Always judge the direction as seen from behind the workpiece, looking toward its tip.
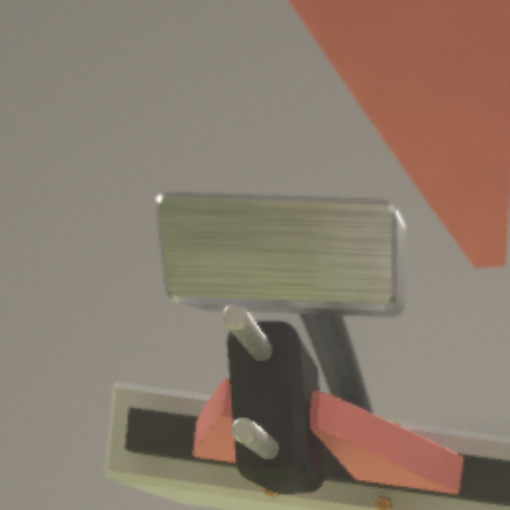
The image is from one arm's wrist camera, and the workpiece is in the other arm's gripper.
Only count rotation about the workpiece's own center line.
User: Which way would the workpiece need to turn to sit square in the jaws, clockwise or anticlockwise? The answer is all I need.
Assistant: anticlockwise
